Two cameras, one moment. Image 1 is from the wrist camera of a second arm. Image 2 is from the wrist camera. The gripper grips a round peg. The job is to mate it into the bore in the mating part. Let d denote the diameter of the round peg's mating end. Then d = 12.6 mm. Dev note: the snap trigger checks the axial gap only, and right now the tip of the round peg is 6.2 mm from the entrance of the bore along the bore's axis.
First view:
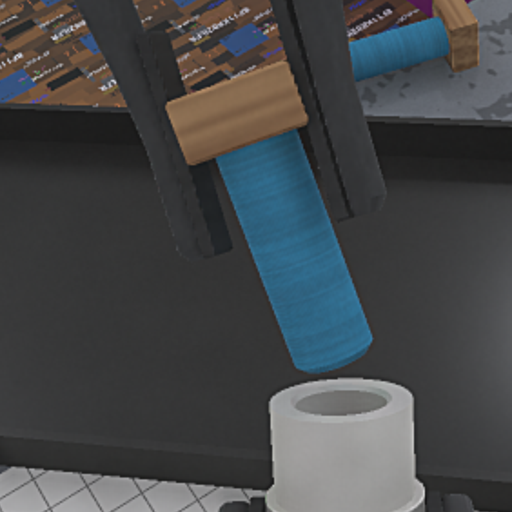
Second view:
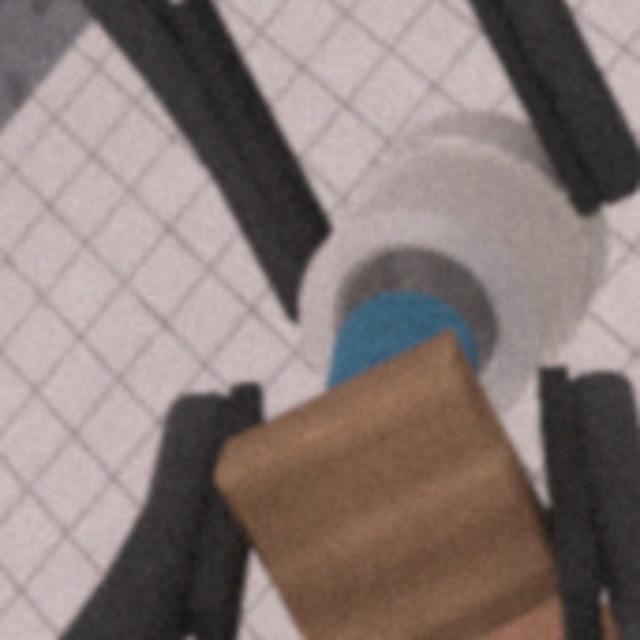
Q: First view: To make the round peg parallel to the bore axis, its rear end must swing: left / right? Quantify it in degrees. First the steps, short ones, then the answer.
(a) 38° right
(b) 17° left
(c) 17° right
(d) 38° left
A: Leading end at [336, 359]
30 mm back along its center line: [267, 173]
If it were straight, that would be at [328, 161]
The difference has a component of 61.3 px left
At about 6.83 px/mm, that's 61.3 / 6.83 = 9.0 mm
Its rear end leans asin(9.0 / 30) = 17° that way, so its leading end points right
So: c
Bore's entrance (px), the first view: [341, 399]
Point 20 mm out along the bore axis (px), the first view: [335, 271]
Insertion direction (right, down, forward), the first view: [0.04, 0.98, 0.21]
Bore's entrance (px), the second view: [417, 327]
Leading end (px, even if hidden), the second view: [405, 359]
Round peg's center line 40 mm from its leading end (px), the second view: [396, 514]
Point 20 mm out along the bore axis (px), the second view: [349, 423]
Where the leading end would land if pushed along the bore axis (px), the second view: [424, 331]
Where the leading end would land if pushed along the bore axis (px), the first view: [338, 398]
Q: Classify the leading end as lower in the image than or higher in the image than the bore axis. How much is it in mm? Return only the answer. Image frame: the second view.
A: Lower, 0.3 mm
